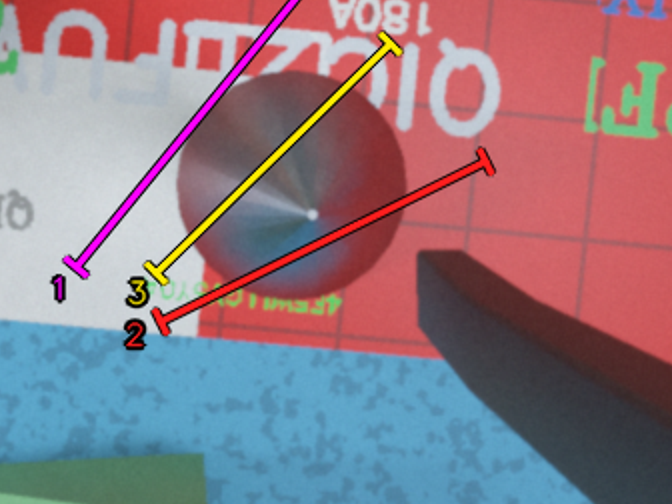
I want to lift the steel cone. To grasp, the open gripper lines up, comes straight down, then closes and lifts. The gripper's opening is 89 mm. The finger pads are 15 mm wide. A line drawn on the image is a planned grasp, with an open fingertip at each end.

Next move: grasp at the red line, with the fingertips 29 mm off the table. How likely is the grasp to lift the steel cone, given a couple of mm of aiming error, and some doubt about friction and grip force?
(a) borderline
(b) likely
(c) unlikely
c
